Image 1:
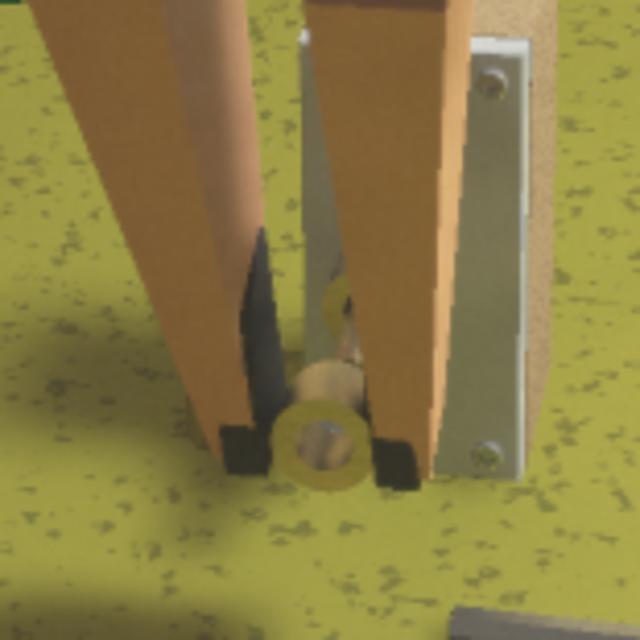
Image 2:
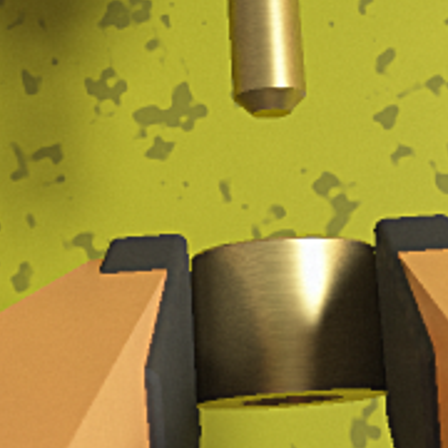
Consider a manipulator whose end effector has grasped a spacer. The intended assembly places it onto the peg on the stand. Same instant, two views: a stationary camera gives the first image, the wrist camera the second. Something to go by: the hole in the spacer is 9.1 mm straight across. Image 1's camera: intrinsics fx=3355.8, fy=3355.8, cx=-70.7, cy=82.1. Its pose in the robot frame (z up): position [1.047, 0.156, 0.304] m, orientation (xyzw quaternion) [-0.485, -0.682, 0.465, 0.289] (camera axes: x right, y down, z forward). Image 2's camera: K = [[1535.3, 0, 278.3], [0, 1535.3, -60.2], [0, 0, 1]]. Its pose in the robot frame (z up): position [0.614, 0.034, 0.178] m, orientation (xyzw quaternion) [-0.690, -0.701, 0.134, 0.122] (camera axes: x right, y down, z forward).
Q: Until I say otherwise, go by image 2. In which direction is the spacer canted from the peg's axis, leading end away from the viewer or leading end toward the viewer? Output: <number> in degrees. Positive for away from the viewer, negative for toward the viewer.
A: 0
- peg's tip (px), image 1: [350, 369]
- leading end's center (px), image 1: [337, 406]
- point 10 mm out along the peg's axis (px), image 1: [340, 398]
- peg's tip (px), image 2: [271, 113]
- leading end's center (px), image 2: [282, 252]
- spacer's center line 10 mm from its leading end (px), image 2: [289, 367]
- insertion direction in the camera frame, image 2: [-0.07, -0.93, 0.36]
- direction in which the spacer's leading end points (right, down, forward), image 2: [-0.07, -0.93, 0.36]
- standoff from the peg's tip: 12.9 mm
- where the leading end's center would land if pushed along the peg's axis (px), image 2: [272, 113]
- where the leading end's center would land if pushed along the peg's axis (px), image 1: [351, 368]
